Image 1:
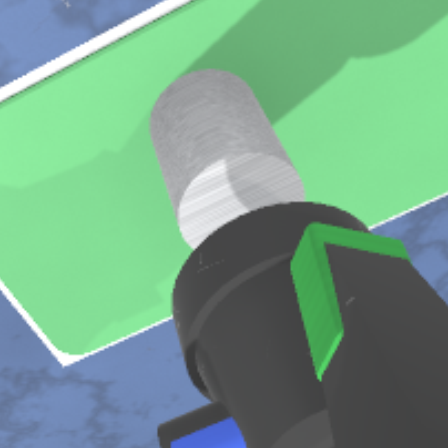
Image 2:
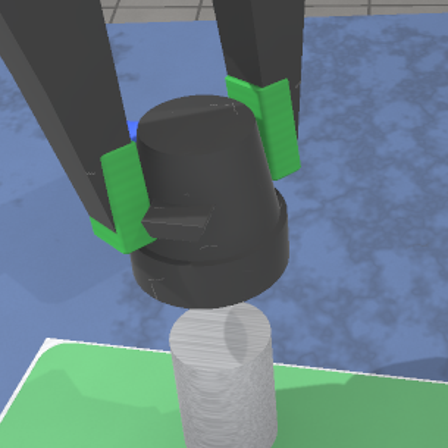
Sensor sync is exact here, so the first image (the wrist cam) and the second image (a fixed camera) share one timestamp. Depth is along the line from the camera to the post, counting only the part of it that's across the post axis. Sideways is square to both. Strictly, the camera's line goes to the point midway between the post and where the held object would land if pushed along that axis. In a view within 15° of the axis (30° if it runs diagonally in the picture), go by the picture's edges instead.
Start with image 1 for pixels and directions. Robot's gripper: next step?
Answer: It's lined up and straight, so push it straight on.
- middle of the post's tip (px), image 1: [241, 209]
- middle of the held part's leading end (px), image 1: [276, 290]
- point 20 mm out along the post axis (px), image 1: [270, 276]
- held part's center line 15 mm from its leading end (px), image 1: [303, 353]
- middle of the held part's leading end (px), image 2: [211, 257]
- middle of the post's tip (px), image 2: [220, 333]
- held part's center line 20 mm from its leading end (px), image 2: [203, 185]
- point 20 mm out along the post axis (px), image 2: [213, 270]
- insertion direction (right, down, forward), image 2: [0.00, 0.83, 0.56]
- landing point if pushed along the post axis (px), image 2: [220, 333]
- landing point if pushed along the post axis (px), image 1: [241, 209]
